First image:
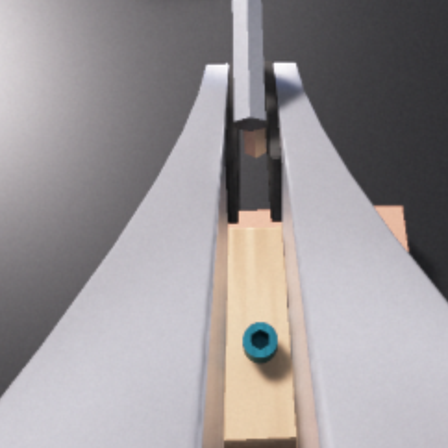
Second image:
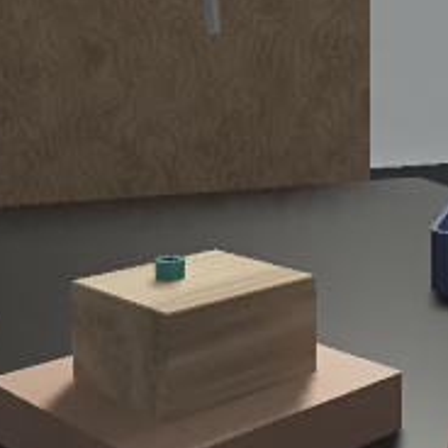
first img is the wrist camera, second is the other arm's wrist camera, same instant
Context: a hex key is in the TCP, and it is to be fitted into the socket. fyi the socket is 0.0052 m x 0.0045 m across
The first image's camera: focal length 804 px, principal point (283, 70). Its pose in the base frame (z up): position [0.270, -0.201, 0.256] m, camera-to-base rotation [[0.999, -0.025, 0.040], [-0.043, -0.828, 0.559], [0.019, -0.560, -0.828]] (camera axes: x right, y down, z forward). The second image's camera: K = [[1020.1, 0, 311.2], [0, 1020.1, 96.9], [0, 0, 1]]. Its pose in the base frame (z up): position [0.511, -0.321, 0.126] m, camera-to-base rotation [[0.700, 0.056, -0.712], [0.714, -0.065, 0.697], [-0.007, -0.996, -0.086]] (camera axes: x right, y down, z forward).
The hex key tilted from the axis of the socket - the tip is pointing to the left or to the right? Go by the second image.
right
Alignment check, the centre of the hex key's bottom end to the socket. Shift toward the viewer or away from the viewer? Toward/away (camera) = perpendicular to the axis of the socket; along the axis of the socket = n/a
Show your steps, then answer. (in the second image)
The second image: tip at (213, 33), socket at (169, 259)
The first image: tip at (255, 147), socket at (260, 339)
Let g be the gap along the axis, d the offset away from the second image's camera, and s the offset to the right in the second image
s ≈ 14.2 mm
In the second image it looks 66.8 mm out along the axis: 0.97 g + 0.24 d - 0.01 s = 66.8
In the first image it looks -0.3 mm across the axis (right is positive): -0.8 d + 0.6 s = -0.3
Solving: g = 66.3 mm, d = 11.0 mm
So: toward
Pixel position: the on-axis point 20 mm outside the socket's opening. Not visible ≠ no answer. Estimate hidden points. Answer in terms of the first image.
(259, 314)
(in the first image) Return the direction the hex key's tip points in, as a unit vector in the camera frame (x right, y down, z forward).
[-0.01, 0.47, 0.88]
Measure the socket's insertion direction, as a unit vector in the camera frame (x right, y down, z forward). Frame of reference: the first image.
[-0.02, 0.56, 0.83]
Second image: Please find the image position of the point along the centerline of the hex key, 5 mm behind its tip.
(212, 16)
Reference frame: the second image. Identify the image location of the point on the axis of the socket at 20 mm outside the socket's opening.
(168, 192)
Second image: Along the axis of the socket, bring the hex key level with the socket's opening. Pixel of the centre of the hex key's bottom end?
(217, 248)
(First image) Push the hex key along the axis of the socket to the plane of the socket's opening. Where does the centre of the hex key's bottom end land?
(258, 269)
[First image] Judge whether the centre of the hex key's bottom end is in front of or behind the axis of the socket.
behind
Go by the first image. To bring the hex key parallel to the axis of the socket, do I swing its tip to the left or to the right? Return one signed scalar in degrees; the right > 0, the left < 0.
-1
